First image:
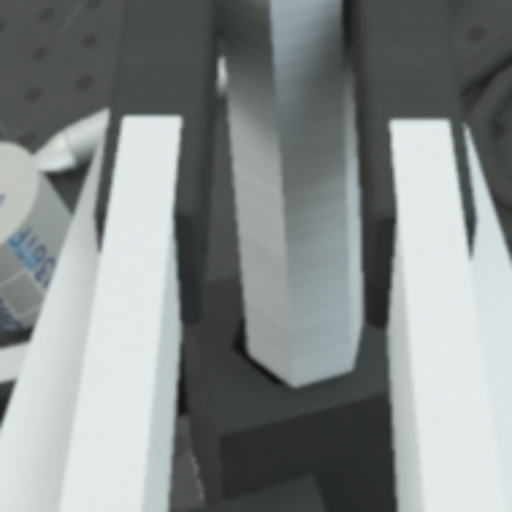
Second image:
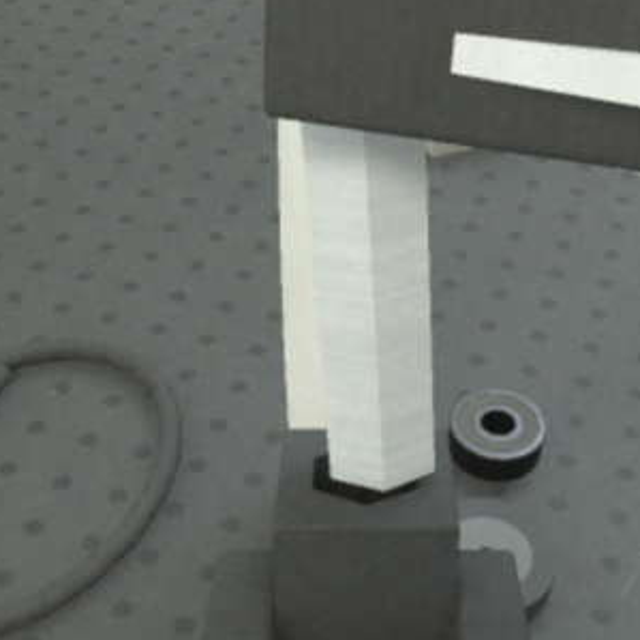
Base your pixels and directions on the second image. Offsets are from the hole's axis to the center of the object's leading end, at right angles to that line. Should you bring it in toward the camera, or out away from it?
In toward the camera
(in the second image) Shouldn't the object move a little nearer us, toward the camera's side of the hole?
Yes
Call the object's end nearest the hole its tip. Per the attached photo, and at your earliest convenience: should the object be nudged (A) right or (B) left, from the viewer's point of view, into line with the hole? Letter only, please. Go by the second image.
B
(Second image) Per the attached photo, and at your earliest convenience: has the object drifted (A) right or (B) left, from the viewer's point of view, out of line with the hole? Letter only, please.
A
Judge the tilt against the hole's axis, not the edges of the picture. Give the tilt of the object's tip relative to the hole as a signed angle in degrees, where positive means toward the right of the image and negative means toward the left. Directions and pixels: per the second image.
+3°
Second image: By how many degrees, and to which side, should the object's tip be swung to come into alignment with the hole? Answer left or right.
3 degrees, left
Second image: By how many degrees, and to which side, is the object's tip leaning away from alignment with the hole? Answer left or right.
3 degrees, right
